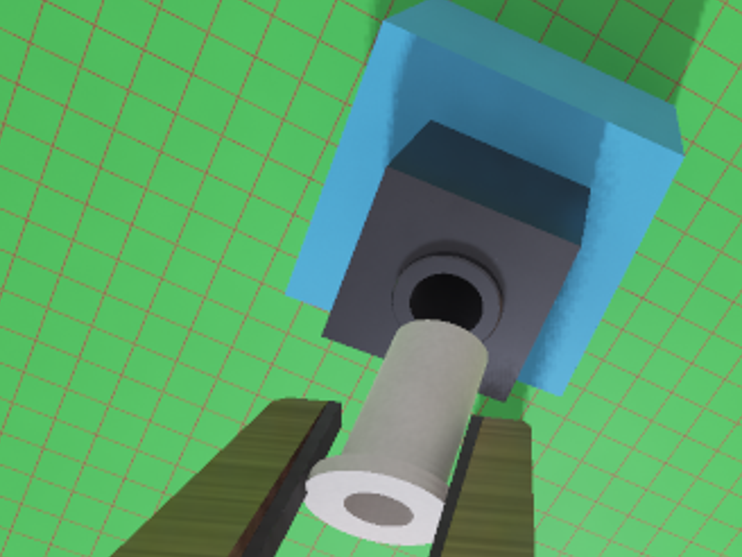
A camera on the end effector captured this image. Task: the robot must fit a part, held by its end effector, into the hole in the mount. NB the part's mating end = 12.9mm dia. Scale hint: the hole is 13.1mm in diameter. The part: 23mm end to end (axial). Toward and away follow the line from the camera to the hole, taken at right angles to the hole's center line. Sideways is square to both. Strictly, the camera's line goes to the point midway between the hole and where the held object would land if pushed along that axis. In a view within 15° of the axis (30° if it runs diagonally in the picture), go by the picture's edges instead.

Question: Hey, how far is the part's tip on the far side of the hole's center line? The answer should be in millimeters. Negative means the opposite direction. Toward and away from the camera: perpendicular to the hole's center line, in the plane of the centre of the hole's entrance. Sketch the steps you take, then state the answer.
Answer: Leading end at (441, 350), hole at (446, 305)
Gap along the axis ≈ 31.7 mm
Pushed straight in, it lands at (484, 250)
Its miss has a component of 65.3 px closer to the camera
Scale that way ≈ 4.97 px/mm
Offset = 65.3 / 4.97 = 13.1 mm
Answer: -13.1
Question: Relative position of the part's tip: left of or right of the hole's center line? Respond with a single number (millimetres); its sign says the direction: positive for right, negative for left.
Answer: 2.1
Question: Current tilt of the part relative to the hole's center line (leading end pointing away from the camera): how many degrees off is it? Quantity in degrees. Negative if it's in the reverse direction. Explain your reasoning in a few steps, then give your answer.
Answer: Leading end at (441, 350)
20 mm back along its center line: (387, 488)
If it were straight, that would be at (398, 448)
The difference has a component of 50.9 px farther from the camera
At about 7.05 px/mm, that's 50.9 / 7.05 = 7.2 mm
Its back end leans asin(7.2 / 20) = 21° that way, so its leading end points closer to the camera
Answer: -21
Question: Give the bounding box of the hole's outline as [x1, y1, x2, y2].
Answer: [409, 273, 483, 337]
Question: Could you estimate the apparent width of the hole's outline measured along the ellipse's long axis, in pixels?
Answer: 74
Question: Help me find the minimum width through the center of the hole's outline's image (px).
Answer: 63
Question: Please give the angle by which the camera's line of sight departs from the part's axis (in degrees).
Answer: 56
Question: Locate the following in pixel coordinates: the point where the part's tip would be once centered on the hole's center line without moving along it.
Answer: (393, 417)
